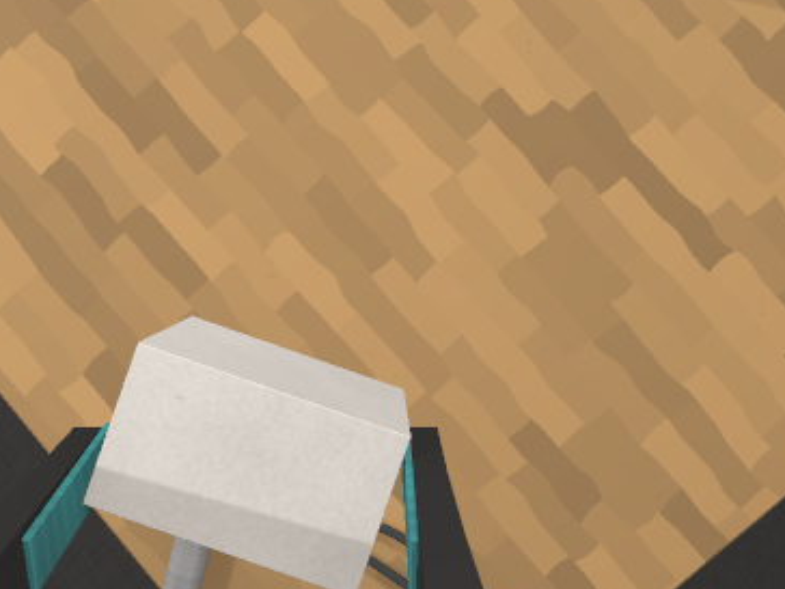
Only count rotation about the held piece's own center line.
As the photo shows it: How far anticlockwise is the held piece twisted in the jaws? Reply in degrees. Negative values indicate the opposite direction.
-19
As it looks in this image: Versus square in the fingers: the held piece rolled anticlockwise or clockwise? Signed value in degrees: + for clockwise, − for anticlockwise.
19
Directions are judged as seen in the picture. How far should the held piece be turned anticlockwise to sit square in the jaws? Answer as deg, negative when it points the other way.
19
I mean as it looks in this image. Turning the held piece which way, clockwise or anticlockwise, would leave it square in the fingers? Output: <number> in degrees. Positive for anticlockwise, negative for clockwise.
19
